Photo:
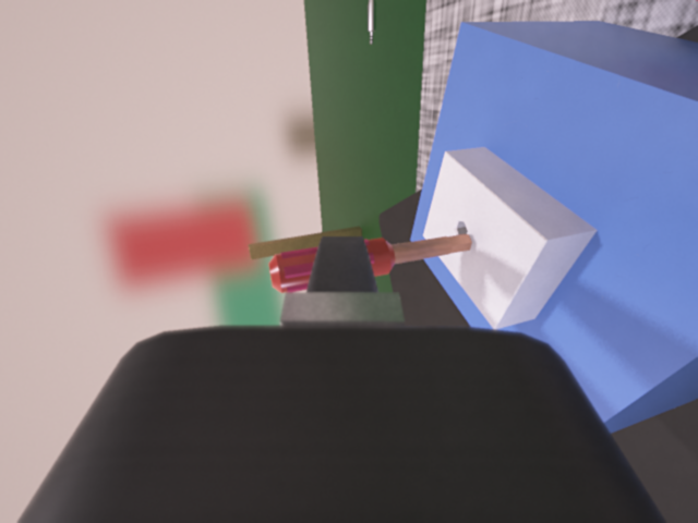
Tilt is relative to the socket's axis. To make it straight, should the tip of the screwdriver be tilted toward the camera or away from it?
The tip should be tilted 1.7° away from the camera.
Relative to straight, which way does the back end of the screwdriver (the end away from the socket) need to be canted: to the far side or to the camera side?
Camera side
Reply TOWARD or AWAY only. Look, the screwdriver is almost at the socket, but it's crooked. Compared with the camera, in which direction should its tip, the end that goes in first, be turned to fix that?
AWAY
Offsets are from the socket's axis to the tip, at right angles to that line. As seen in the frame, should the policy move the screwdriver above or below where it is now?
Above
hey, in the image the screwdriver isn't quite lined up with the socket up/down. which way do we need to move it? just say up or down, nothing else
up
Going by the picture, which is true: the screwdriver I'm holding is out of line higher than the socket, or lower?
lower
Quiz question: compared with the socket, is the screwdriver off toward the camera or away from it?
Toward it
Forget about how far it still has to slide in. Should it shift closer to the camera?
No
